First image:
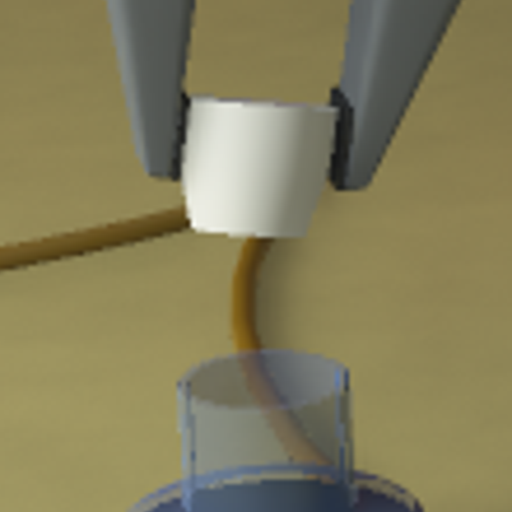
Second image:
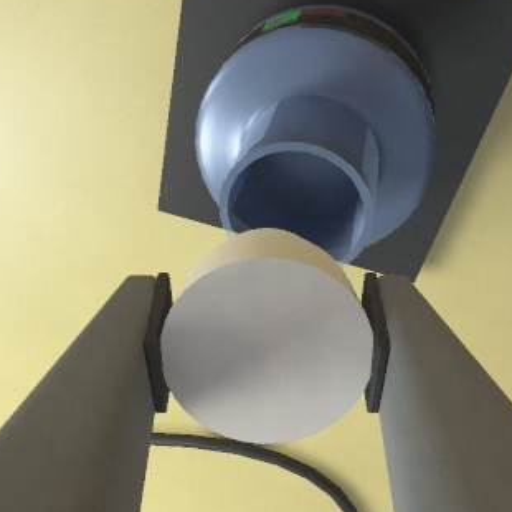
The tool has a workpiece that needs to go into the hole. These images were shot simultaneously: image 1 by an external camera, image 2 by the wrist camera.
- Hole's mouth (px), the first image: (263, 379)
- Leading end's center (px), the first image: (248, 231)
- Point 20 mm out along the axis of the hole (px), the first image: (257, 273)
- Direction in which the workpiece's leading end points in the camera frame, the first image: [-0.07, 0.99, 0.09]
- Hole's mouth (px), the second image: (294, 215)
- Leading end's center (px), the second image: (266, 286)
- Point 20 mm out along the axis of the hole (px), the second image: (278, 273)
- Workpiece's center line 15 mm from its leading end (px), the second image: (266, 329)
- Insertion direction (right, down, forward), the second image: [0.18, -0.62, 0.76]
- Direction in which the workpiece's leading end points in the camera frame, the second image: [0.00, -0.45, 0.90]
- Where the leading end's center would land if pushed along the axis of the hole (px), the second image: (291, 204)
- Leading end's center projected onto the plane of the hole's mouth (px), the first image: (256, 376)
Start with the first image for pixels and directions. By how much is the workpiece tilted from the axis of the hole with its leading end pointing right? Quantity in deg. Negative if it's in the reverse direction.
-7
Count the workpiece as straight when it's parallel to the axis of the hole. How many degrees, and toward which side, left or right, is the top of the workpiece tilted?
7 degrees, right
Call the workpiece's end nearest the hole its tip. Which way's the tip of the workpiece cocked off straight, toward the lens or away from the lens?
Toward
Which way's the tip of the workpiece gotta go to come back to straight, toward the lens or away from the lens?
Away
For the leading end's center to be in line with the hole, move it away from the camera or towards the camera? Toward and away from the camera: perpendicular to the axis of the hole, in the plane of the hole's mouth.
Towards
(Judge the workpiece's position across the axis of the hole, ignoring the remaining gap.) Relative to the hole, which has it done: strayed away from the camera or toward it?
away
